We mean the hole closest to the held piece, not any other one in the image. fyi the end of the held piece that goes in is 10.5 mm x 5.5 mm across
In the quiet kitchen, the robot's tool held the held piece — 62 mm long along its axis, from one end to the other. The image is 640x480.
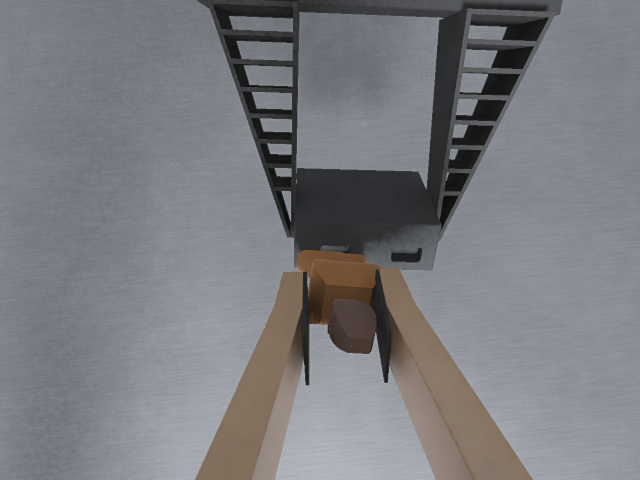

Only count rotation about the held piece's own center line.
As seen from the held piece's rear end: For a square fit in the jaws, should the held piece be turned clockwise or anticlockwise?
Anticlockwise
